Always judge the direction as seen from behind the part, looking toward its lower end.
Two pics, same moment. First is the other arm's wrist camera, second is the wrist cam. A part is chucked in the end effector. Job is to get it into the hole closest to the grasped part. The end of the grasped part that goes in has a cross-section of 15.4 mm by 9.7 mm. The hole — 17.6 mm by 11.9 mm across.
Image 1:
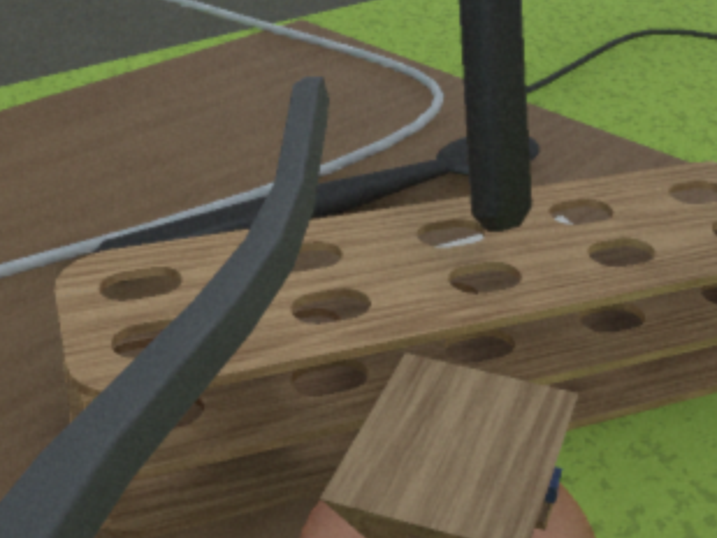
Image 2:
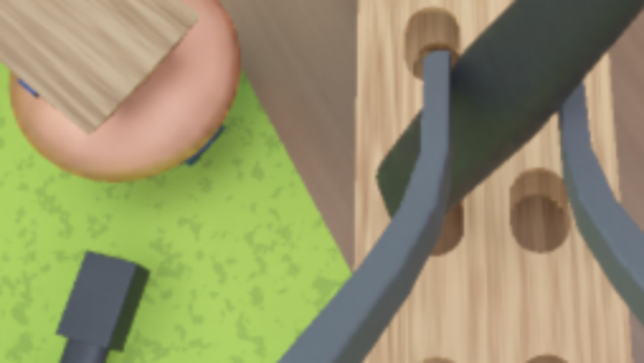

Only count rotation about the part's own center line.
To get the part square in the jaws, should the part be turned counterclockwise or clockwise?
Clockwise

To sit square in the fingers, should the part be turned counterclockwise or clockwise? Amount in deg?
Clockwise, 21°
